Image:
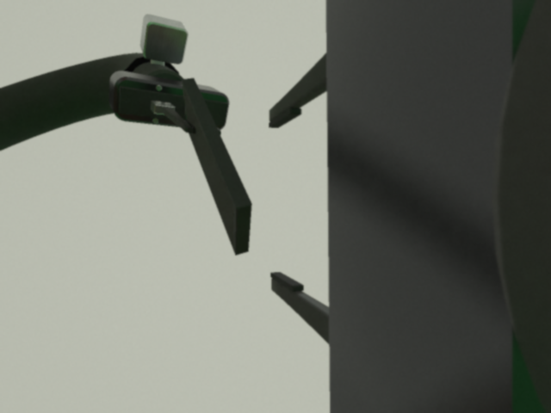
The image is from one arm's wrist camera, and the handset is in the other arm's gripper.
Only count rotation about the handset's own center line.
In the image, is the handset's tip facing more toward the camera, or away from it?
Toward

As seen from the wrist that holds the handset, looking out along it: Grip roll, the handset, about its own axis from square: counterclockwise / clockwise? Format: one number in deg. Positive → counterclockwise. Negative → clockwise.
-18

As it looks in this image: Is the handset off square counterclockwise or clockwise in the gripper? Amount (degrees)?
18° counterclockwise
